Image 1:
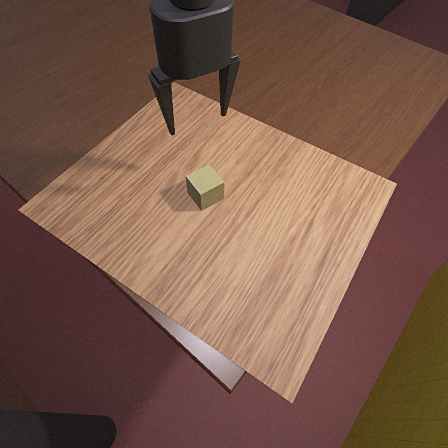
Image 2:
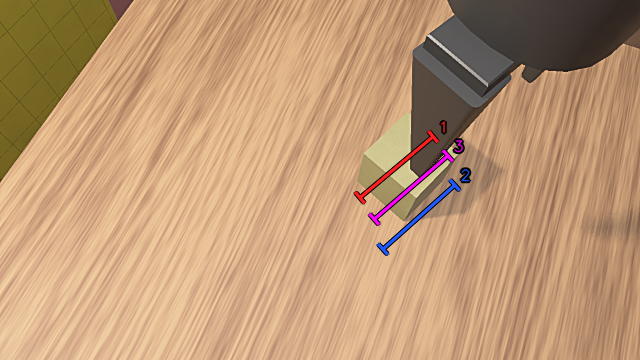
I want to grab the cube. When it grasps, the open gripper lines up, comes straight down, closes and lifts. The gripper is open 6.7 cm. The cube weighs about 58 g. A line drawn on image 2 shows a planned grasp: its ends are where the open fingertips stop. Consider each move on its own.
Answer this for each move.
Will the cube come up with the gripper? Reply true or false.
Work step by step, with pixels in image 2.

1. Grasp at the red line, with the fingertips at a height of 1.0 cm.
Open fingertips: [359, 197] and [433, 136]
Way in: clear.
The fingers overlap it by 3.0 cm from their tips.
Width at the pads: 4.0 cm
Once gripped, the pads press on it head-on.
Weight: about 58 g
Center of mass: [405, 167], 0.7 cm horizontally from the middle of where it's gripped
The pads can hold that.
Answer: true

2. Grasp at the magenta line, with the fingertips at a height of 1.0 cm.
Open fingertips: [374, 219] and [447, 155]
Way in: clear.
The fingers overlap it by 3.0 cm from their tips.
Width at the pads: 4.0 cm
Once gripped, the pads press on it head-on.
Weight: about 58 g
Center of mass: [405, 167], 1.0 cm horizontally from the middle of where it's gripped
The pads can hold that.
Answer: true
